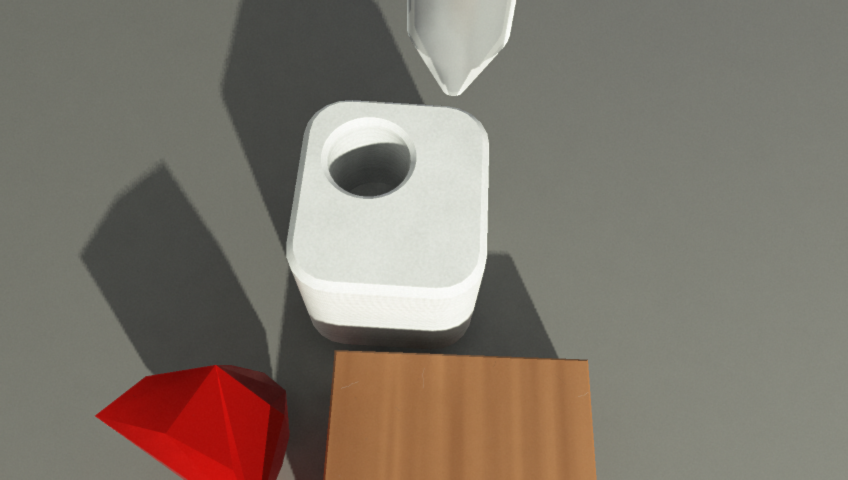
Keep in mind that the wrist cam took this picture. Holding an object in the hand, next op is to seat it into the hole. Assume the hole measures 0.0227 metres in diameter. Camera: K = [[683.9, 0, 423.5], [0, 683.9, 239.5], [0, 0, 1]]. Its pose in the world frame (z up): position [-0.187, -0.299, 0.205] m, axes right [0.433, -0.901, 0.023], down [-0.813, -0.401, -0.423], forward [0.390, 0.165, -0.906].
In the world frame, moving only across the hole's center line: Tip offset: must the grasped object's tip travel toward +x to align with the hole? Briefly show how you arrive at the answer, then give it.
Move to the right ≈ -21.2 mm, along [0.44, -0.90, 0.00]
Move further from the camera ≈ -2.8 mm, along [0.90, 0.44, 0.00]
x: -21.2 × 0.44 + -2.8 × 0.9 = -11.8 mm
Answer: No
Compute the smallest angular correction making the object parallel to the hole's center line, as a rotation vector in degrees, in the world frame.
[1, -2, 0]
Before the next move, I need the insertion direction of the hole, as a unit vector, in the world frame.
[0.00, 0.00, -1.00]
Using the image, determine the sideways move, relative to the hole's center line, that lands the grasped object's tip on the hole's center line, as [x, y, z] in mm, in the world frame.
[-11.8, 17.8, 0.0]
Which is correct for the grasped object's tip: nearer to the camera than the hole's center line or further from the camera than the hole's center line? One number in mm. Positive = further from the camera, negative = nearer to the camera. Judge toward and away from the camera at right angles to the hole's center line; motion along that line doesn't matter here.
+2.8
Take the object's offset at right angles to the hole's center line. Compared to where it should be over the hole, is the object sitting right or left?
right
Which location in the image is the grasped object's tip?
(453, 86)
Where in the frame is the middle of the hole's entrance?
(368, 156)
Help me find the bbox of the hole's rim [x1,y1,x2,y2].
[326, 122, 410, 193]
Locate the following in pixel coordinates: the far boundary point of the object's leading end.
(452, 77)
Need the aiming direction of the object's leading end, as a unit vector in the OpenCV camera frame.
[-0.02, 0.46, 0.89]
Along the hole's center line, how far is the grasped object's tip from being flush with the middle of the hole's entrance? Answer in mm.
26.9 mm
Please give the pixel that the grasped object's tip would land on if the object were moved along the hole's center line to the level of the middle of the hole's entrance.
(447, 148)
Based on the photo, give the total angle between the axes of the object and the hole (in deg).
2 degrees
